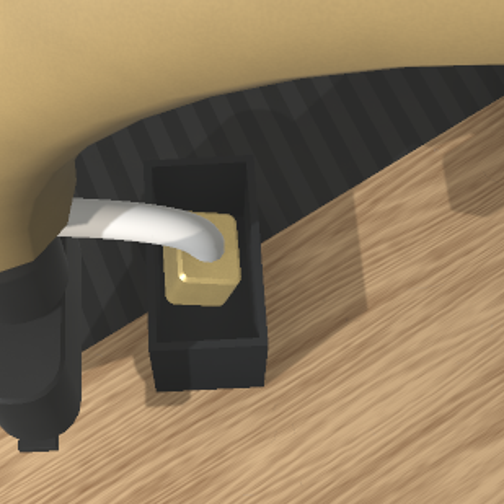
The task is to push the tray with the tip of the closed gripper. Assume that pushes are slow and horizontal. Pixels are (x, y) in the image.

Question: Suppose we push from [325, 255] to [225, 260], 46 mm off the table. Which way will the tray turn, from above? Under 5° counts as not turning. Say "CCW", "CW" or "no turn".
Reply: no turn

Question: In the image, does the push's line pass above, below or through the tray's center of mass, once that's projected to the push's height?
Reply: Through it
